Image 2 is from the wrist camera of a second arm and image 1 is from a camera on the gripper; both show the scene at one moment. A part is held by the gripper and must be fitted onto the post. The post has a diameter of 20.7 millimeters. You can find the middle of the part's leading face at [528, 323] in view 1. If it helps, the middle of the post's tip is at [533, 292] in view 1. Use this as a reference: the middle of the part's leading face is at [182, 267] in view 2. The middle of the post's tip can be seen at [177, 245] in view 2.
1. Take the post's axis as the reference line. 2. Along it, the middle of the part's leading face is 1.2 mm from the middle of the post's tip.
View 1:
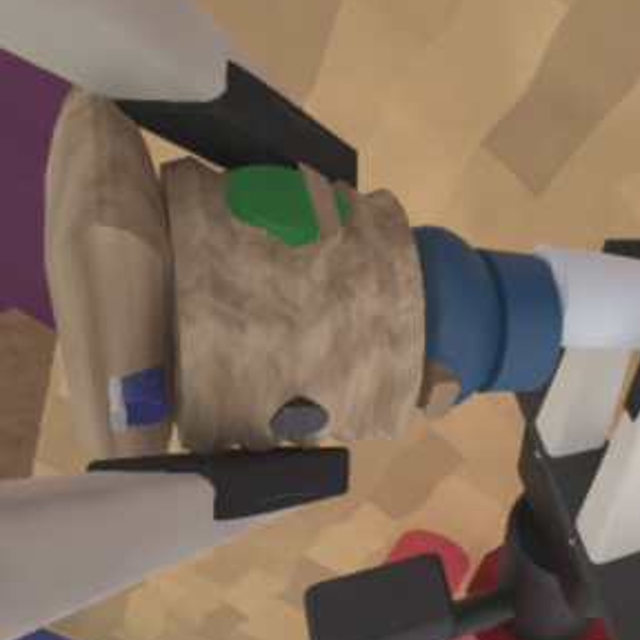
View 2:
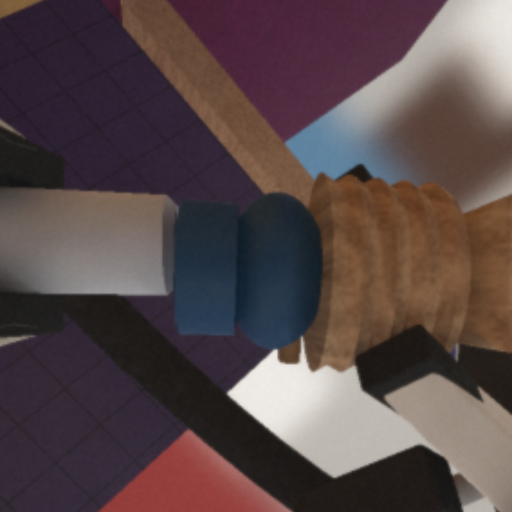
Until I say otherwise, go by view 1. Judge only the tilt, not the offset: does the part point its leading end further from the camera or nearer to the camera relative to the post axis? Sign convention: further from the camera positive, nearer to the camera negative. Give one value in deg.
0
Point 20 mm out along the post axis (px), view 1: [431, 280]
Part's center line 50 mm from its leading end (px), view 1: [208, 311]
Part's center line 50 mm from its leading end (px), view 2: [414, 278]
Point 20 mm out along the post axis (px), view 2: [273, 248]
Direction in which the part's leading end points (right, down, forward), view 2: [-0.98, -0.03, -0.22]
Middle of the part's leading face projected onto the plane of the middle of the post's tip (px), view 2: [176, 267]
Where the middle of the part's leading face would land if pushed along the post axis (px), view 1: [534, 323]
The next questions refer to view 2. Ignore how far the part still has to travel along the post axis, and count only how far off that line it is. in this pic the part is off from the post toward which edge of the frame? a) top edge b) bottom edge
b
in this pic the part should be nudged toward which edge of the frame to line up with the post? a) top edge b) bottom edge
a
